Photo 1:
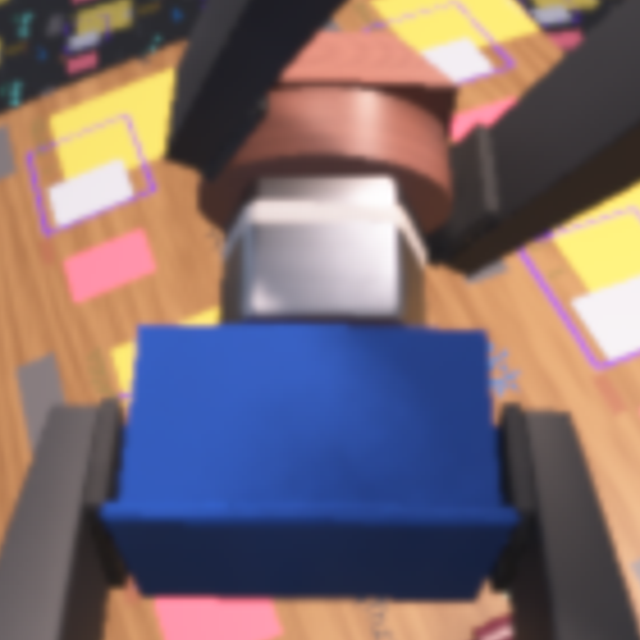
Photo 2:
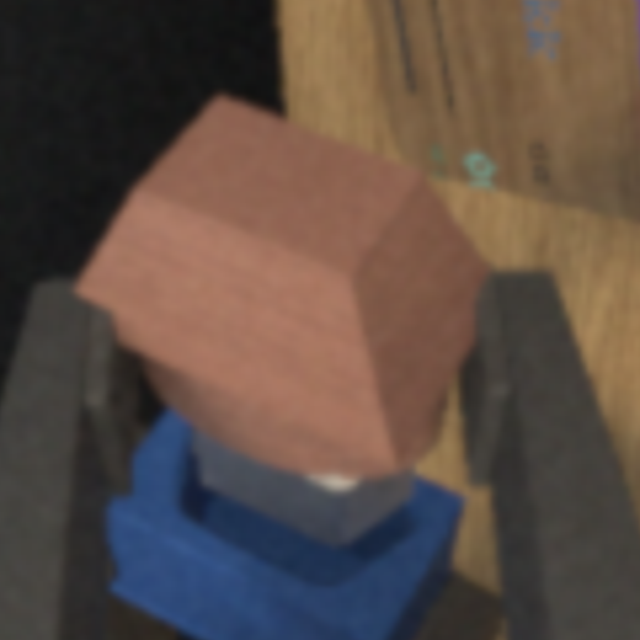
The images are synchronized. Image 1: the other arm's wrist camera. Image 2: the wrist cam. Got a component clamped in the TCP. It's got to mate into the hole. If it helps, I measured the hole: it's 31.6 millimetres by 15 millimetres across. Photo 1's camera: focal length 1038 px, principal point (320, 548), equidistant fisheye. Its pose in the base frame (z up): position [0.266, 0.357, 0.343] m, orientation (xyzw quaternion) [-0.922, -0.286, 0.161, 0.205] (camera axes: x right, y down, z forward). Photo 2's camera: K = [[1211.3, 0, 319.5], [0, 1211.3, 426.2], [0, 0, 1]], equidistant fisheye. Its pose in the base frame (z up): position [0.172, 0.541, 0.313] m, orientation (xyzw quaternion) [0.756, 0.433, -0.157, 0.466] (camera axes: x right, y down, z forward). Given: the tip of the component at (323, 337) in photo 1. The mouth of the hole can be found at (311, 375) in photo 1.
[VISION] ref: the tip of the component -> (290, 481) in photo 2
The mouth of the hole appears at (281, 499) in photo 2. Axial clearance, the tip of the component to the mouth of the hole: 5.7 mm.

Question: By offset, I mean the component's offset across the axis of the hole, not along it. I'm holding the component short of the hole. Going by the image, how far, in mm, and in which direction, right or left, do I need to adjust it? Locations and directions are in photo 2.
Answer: 1 mm, left
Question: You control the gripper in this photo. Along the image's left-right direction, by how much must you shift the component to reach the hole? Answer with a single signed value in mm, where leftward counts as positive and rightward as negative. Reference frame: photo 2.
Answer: +1 mm
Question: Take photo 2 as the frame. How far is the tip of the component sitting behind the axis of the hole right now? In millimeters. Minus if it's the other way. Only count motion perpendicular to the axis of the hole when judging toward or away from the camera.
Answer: -1
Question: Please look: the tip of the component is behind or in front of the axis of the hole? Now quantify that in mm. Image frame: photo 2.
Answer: 1 mm in front
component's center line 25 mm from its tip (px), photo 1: (324, 189)
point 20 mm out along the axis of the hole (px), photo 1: (313, 248)
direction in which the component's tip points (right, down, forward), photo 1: [-0.01, 0.93, -0.36]
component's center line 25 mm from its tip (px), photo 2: (286, 359)
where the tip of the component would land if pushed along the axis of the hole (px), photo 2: (291, 503)
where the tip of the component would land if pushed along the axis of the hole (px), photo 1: (322, 376)
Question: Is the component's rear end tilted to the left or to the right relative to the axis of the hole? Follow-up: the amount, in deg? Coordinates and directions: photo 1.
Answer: 0°
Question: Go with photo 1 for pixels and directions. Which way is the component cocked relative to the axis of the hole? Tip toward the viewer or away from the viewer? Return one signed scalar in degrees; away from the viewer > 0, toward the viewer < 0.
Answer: 0
